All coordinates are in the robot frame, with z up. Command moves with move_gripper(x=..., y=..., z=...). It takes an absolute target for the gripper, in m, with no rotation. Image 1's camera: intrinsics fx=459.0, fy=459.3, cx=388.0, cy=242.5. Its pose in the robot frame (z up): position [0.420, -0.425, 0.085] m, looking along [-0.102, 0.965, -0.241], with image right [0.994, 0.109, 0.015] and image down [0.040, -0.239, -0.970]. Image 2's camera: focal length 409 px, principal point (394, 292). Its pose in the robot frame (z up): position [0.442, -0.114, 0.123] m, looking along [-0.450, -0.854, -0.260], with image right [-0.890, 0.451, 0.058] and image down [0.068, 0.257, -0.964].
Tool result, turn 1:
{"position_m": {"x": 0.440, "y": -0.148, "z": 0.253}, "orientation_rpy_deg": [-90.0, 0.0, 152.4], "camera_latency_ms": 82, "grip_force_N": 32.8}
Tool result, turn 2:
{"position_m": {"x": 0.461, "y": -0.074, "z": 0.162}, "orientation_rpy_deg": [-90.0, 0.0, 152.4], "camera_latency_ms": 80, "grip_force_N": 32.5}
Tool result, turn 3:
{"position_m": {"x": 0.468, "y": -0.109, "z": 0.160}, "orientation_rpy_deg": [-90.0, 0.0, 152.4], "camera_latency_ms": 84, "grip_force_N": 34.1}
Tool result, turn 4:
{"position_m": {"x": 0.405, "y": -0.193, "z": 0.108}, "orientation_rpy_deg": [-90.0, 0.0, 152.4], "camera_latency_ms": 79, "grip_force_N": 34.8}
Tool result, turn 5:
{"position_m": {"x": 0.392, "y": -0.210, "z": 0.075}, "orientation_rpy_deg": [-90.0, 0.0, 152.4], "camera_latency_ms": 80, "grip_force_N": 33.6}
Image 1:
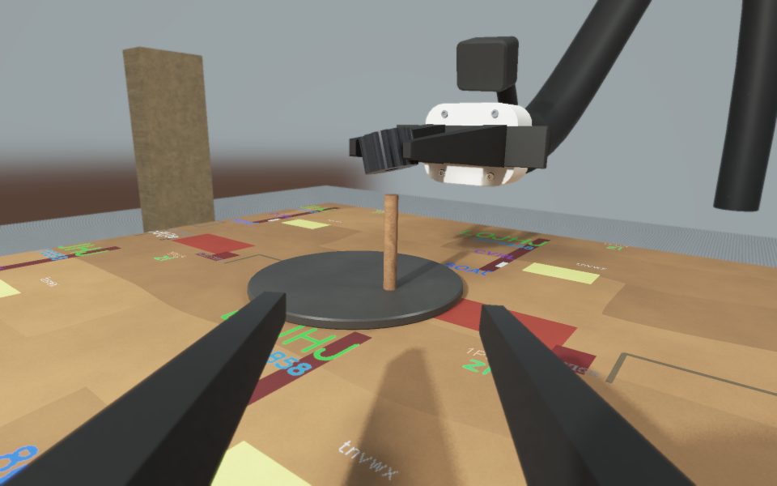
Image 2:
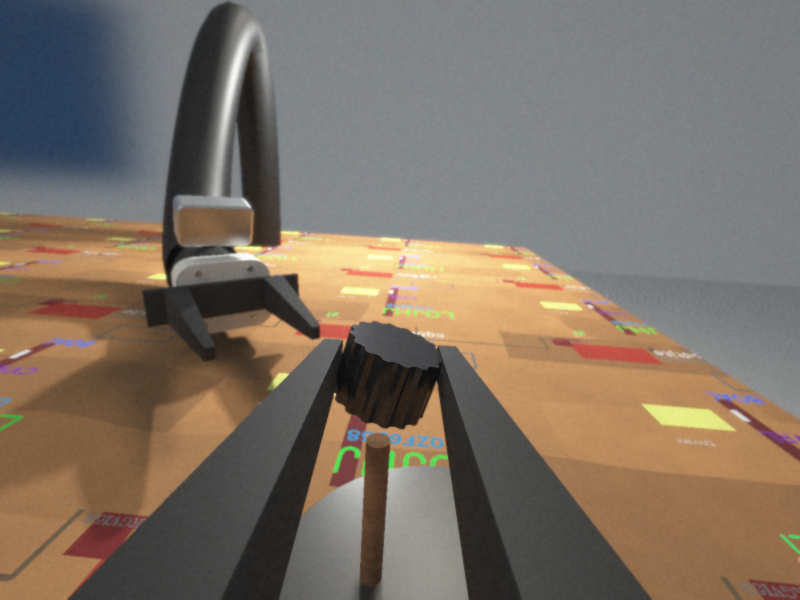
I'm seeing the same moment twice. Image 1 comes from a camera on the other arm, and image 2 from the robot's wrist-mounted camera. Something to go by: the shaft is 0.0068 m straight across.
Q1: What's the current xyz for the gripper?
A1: {"x": 0.392, "y": -0.210, "z": 0.075}

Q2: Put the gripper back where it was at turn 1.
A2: move_gripper(x=0.440, y=-0.148, z=0.253)

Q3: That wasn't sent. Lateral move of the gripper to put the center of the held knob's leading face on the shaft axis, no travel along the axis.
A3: move_gripper(x=0.392, y=-0.209, z=0.075)
